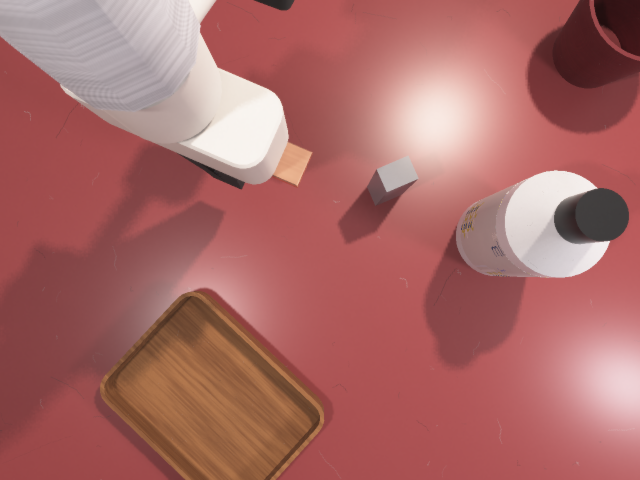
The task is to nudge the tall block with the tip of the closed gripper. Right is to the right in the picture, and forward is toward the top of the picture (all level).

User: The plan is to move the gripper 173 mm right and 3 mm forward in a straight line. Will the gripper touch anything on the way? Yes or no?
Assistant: Yes
